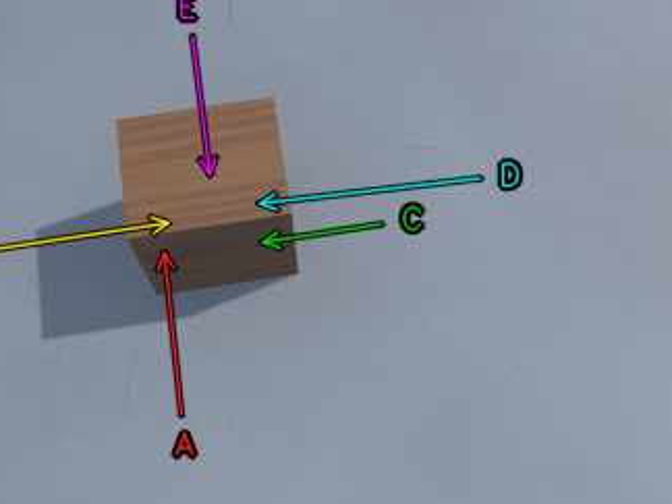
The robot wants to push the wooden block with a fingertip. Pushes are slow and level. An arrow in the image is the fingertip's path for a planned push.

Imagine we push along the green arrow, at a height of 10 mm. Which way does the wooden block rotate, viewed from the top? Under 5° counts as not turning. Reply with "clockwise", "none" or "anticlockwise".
clockwise
